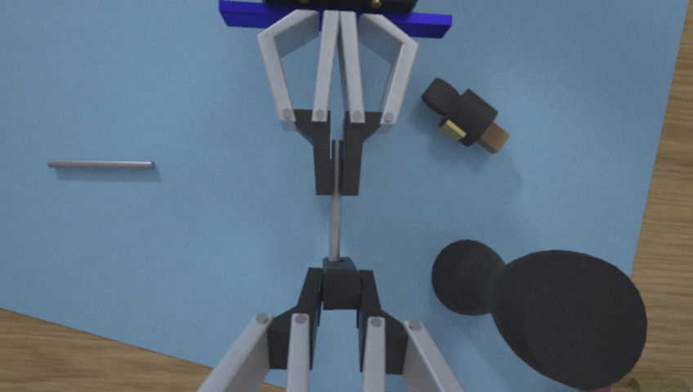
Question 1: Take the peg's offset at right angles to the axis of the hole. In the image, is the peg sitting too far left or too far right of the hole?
Left
